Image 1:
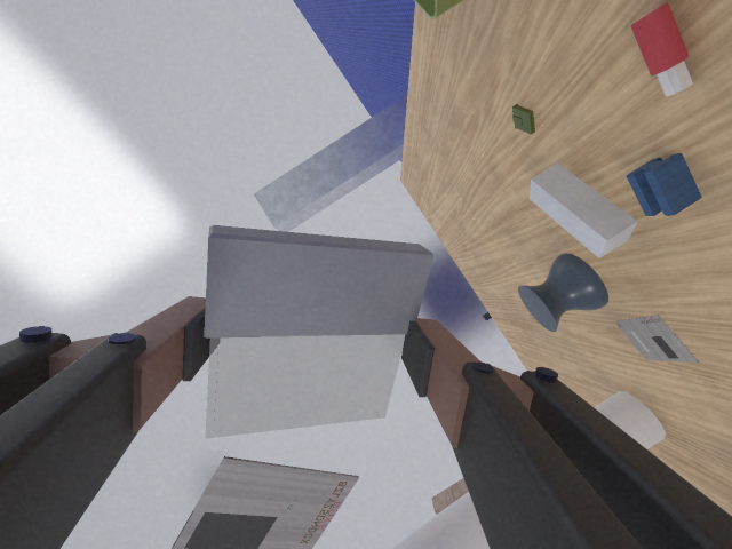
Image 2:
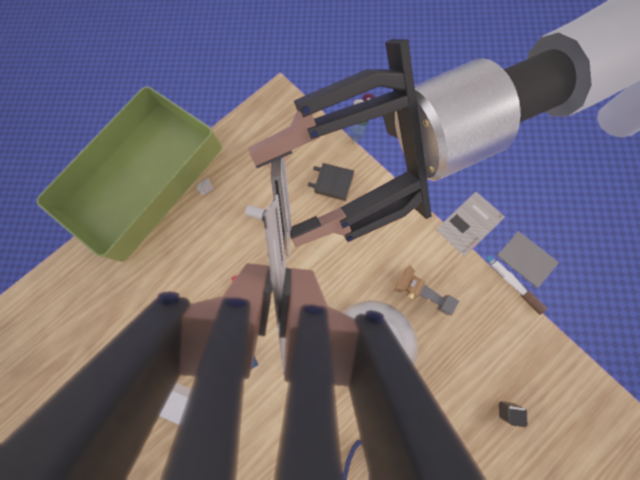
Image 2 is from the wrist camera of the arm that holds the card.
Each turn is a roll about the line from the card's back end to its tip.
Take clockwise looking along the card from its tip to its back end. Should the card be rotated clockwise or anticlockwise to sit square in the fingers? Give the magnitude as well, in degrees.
Anticlockwise, 13°
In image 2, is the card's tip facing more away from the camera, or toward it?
Away
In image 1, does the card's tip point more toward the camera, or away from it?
Toward
